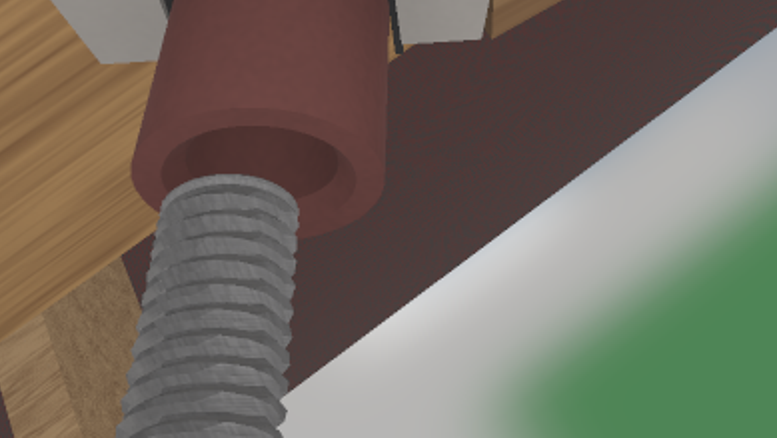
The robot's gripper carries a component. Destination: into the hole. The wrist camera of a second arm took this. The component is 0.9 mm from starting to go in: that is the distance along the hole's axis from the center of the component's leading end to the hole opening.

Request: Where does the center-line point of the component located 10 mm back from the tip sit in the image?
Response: (212, 350)
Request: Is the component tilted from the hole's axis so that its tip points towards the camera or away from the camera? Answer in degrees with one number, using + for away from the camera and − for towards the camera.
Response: 1.3
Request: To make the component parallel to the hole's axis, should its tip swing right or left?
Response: Right
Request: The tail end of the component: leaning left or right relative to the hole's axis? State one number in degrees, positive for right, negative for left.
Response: 1.6
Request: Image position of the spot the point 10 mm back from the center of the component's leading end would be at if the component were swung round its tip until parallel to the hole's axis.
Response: (207, 351)
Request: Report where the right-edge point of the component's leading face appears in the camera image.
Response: (298, 211)
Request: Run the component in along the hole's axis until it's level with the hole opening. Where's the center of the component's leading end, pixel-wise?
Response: (233, 196)
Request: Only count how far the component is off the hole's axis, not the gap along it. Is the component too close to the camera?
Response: No.
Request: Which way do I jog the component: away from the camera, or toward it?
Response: toward
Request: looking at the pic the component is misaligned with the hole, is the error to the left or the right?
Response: to the left
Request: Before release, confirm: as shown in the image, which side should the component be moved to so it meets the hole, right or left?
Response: Right
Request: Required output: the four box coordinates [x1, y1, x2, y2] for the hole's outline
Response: [182, 137, 337, 218]
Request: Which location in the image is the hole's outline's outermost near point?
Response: (267, 137)
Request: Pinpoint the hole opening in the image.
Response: (260, 180)
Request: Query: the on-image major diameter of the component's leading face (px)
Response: 137 px
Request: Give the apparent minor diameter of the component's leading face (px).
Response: 71 px
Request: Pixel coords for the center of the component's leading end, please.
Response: (231, 208)
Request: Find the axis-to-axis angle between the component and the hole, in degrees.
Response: 2.1 deg
